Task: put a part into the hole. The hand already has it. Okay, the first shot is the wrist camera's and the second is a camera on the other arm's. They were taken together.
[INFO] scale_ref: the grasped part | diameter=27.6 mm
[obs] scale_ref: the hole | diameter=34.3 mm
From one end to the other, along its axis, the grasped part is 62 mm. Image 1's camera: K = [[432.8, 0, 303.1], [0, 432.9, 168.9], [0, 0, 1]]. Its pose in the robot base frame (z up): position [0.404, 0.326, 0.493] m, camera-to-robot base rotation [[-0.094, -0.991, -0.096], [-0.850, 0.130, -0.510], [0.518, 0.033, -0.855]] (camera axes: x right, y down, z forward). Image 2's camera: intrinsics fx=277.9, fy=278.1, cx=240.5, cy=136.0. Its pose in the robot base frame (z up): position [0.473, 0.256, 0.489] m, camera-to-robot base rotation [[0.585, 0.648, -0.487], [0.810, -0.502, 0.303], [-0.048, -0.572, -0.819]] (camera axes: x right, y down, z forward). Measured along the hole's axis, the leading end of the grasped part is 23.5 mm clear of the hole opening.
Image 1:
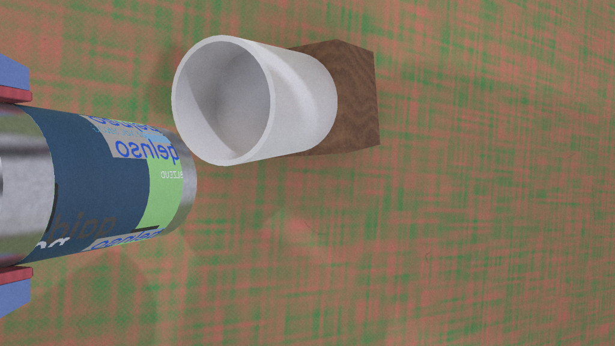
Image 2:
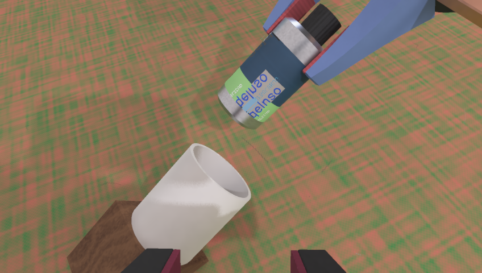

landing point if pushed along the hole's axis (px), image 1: [214, 169]
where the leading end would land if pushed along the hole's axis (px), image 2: [205, 145]
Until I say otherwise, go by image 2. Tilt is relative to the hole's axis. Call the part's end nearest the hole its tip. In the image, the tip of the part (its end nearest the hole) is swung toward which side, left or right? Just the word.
left
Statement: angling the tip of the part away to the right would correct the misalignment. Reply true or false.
true
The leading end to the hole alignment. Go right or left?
right
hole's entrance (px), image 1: [219, 101]
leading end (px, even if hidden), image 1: [155, 181]
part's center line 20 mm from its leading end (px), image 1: [90, 182]
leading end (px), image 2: [235, 111]
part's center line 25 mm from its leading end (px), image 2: [270, 76]
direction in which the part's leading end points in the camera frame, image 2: [-0.68, 0.65, 0.33]
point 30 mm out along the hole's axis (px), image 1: [138, 100]
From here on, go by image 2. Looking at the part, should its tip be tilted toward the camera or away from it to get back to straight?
toward
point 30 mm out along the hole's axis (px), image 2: [264, 124]
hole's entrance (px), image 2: [221, 170]
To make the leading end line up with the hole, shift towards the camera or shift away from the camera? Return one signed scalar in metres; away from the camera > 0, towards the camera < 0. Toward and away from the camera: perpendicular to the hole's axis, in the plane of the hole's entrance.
-0.0142
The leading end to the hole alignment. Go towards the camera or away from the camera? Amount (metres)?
0.0142 m towards
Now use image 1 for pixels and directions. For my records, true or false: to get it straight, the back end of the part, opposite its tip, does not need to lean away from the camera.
False
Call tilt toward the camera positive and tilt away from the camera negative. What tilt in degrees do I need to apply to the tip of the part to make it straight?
+6.7°
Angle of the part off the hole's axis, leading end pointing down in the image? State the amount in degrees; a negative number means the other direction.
7.8
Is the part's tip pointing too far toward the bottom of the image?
Yes
